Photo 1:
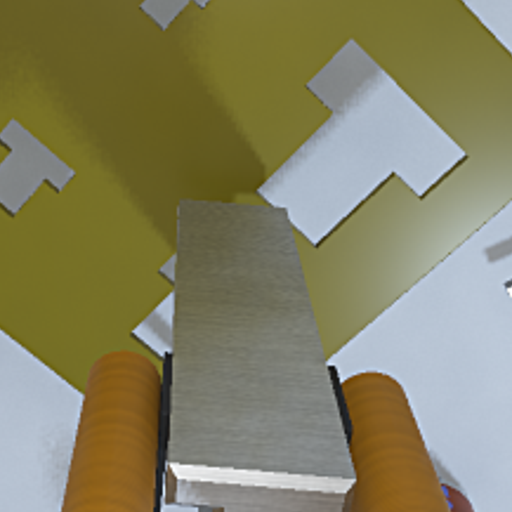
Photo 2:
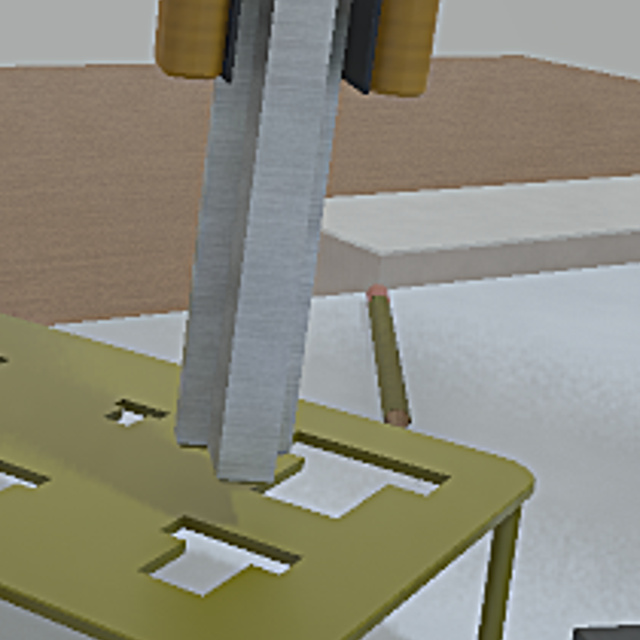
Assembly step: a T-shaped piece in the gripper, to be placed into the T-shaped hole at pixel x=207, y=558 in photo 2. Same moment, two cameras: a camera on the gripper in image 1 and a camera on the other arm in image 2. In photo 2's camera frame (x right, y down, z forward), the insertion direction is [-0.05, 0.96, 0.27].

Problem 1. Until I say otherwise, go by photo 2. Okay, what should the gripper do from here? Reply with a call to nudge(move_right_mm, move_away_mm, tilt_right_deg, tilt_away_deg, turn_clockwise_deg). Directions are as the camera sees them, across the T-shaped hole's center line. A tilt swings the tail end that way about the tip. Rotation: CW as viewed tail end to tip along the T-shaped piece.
nudge(-3.6, -21.0, -2, -1, 37)
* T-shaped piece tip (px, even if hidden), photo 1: (226, 251)
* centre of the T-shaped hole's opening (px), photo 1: (186, 317)
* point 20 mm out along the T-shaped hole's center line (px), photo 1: (182, 358)
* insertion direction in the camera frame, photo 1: [0.09, -0.50, 0.86]
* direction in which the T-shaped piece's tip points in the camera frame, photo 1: [0.06, -0.48, 0.87]
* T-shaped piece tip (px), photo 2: (236, 463)
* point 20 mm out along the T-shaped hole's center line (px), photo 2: (217, 450)
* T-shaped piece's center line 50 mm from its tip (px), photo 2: (269, 198)
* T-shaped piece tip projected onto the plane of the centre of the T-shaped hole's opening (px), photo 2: (232, 510)
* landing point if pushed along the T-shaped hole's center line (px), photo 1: (226, 235)
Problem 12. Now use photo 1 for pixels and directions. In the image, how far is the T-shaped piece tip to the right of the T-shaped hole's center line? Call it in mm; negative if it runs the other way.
7.8
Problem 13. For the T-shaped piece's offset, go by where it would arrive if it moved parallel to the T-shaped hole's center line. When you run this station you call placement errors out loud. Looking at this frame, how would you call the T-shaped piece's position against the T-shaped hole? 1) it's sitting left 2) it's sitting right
2
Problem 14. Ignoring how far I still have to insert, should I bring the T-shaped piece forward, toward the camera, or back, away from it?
I should bring it back.
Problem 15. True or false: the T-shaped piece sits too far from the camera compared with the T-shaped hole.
False
